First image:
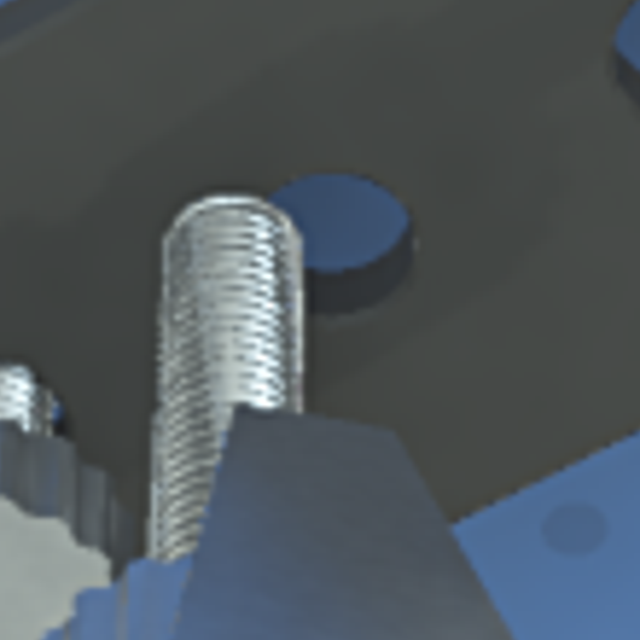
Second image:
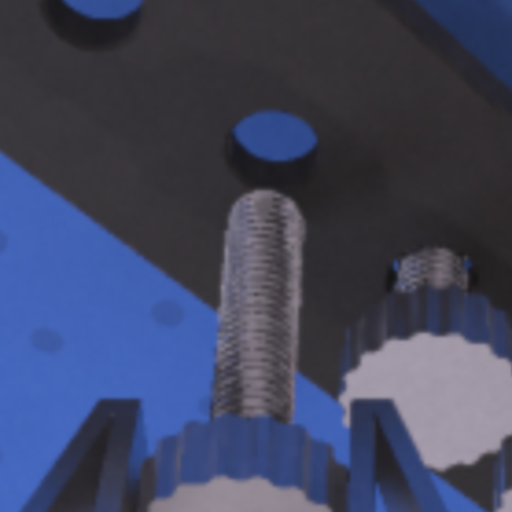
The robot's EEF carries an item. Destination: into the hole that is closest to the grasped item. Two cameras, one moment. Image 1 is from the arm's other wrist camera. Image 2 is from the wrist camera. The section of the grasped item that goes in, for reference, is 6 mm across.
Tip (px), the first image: (233, 250)
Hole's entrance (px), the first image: (331, 250)
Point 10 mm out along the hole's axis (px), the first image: (334, 378)
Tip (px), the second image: (266, 219)
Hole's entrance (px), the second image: (273, 153)
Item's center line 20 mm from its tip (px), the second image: (253, 388)
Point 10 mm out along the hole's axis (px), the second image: (265, 230)
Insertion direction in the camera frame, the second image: [0.02, -0.72, 0.69]
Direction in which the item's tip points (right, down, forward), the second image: [0.00, -0.72, 0.69]
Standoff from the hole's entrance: 2.7 mm
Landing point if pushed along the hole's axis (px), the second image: (268, 199)
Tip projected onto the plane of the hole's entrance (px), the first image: (233, 218)
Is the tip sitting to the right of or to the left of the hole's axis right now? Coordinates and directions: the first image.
Left
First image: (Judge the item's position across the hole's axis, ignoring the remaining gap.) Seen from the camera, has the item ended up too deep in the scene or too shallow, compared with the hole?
Too shallow
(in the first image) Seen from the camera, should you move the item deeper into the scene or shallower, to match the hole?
Deeper
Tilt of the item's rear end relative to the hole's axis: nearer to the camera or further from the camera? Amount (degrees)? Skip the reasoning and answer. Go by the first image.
1° further
